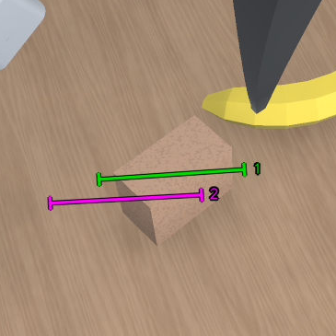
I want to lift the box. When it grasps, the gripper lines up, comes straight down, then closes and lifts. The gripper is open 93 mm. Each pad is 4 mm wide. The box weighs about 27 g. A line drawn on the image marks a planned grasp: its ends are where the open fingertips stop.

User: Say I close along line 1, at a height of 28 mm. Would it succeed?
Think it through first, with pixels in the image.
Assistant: Open fingertips: (98, 179) and (244, 169)
Way in: clear.
The fingers overlap it by 18 mm from their tips.
Width at the pads: 52 mm
Once gripped, the pads press on it about 20° from head-on.
Weight: about 27 g
Center of mass: (175, 180), 4 mm horizontally from the middle of where it's gripped
The pads can hold that.
Answer: Yes.
